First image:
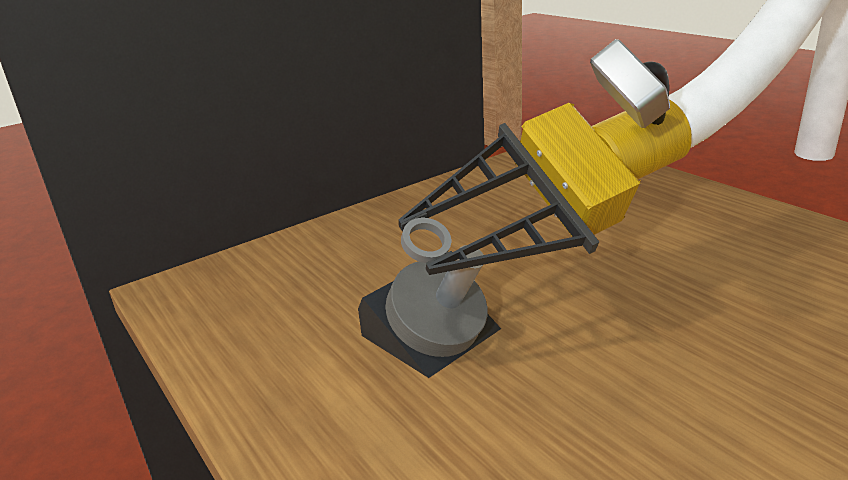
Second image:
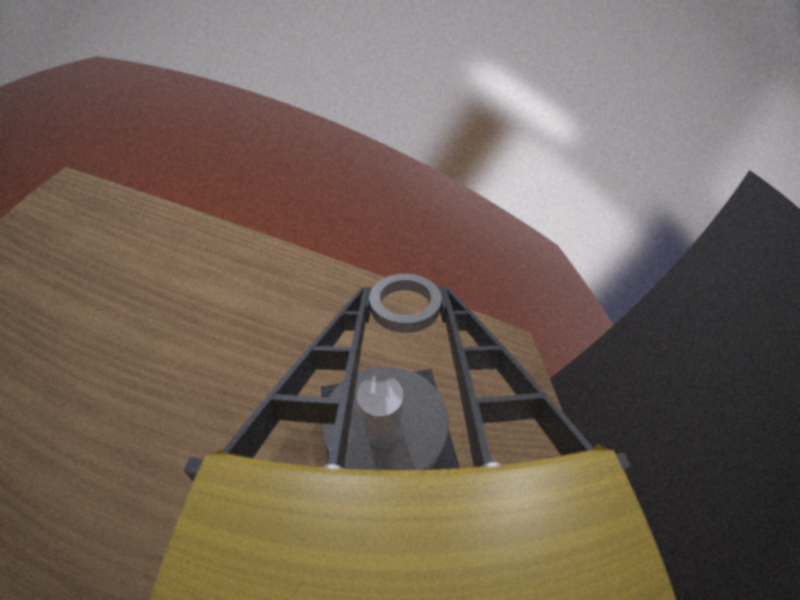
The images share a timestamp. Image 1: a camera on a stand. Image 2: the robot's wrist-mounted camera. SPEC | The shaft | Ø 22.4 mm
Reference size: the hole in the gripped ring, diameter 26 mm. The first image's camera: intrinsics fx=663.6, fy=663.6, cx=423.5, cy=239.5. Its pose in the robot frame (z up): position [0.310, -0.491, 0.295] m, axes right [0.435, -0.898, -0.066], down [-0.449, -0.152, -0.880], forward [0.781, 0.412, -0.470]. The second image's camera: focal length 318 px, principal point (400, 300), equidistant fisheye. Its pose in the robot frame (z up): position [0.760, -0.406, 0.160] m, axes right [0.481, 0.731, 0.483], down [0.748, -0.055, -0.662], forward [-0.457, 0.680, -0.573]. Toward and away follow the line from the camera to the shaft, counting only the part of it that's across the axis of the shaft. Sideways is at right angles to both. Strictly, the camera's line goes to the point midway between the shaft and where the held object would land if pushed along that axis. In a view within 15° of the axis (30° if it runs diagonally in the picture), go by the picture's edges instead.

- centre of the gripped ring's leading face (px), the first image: (424, 243)
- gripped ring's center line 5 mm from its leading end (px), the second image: (405, 300)
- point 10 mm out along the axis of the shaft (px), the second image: (378, 385)

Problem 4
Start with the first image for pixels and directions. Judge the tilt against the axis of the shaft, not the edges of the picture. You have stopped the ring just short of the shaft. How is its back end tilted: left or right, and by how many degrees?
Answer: Left, 3°

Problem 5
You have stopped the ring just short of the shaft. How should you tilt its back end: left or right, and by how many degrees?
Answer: Right, 3°
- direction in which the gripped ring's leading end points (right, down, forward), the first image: [-0.22, 0.60, 0.77]
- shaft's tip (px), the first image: (471, 256)

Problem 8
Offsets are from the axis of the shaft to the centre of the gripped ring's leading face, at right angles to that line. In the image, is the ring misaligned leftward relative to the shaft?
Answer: Yes
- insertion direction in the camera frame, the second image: [0.00, 0.68, 0.73]
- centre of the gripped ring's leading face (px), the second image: (405, 307)
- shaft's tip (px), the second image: (379, 394)

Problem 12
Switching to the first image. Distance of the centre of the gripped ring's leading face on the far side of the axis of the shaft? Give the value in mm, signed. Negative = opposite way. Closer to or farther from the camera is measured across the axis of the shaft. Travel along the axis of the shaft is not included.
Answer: -25.2

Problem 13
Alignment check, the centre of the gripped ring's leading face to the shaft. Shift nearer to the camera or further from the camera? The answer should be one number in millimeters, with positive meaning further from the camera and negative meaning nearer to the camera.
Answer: +25.2
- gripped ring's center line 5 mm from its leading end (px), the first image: (426, 239)
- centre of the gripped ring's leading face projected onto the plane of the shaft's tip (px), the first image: (418, 257)
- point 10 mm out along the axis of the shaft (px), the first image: (475, 248)

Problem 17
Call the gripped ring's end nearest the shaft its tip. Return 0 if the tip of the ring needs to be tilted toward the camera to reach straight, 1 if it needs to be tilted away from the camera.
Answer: 0

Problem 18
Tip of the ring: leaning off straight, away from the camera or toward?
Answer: Away
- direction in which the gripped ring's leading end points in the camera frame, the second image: [-0.01, 0.73, 0.68]
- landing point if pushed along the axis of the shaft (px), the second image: (404, 327)
